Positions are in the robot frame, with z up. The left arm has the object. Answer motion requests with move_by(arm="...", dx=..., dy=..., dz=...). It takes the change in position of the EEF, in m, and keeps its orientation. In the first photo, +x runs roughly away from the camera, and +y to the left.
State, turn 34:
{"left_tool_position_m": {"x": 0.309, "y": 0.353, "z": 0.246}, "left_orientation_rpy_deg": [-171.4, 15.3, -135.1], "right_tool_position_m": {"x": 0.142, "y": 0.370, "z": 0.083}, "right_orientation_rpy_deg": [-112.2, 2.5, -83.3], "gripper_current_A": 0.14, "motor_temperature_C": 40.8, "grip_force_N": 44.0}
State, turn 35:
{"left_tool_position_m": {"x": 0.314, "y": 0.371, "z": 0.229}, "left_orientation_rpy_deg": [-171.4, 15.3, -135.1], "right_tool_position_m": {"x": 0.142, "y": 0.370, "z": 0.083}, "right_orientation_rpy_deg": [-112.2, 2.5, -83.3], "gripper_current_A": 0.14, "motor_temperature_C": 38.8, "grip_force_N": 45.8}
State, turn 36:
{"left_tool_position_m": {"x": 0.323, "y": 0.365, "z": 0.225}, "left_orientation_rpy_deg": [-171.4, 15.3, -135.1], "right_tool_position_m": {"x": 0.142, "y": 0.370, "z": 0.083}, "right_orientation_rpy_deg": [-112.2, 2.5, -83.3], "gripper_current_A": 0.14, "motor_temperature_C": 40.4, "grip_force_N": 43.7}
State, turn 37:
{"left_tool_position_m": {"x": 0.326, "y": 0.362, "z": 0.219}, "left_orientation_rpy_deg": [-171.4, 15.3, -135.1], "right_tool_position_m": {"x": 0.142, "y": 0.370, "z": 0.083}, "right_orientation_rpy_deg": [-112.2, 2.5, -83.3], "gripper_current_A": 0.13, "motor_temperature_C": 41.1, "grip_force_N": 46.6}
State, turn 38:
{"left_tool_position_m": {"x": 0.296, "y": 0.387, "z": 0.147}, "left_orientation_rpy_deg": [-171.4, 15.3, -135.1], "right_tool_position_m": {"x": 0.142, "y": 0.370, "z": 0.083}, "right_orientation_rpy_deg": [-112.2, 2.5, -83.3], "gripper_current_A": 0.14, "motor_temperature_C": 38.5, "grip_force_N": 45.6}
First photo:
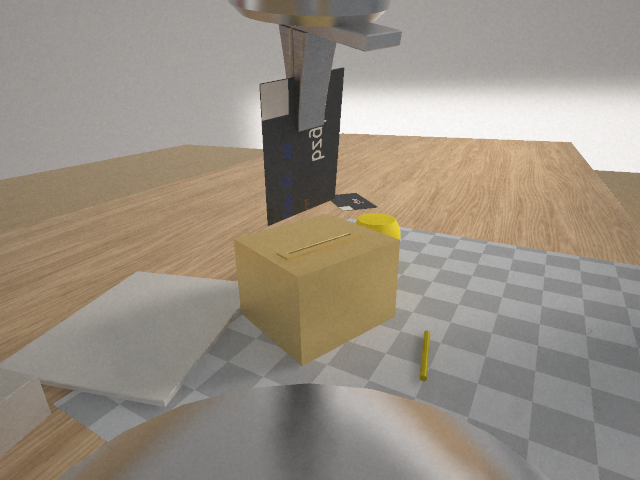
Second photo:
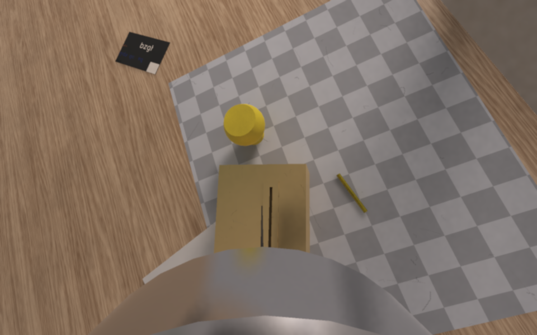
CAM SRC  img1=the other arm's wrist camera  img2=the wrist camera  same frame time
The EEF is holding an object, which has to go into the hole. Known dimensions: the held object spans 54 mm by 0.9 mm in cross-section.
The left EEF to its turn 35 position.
move_by(arm="left", dx=0.018, dy=-0.016, dz=0.082)
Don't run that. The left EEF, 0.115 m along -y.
move_by(arm="left", dx=0.000, dy=-0.115, dz=0.000)
